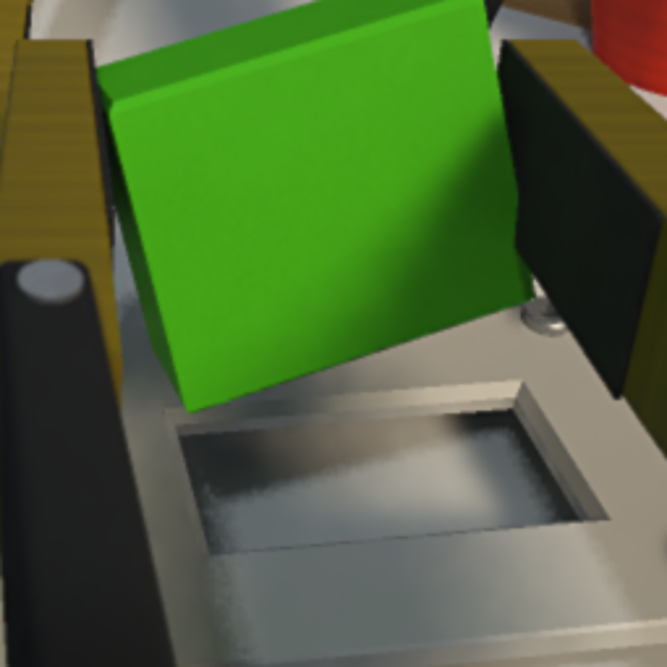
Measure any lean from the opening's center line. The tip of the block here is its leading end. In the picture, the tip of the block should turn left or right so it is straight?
left

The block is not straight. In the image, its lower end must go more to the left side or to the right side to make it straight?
left

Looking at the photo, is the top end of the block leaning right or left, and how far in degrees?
Left, 17.5°

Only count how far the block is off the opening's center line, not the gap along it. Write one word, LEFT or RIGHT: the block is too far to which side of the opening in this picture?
LEFT

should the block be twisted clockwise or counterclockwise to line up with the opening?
clockwise

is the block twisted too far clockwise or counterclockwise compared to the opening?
counterclockwise

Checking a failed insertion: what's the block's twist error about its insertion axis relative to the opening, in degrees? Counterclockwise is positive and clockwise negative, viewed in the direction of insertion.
5.4°

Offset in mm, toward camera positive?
2.7 mm

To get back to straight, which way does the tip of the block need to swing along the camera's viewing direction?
Away from the camera

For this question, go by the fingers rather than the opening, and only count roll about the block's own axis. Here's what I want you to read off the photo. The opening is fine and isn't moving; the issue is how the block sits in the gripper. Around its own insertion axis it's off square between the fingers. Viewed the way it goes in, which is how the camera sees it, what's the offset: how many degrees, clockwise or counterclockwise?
8.9 degrees counterclockwise
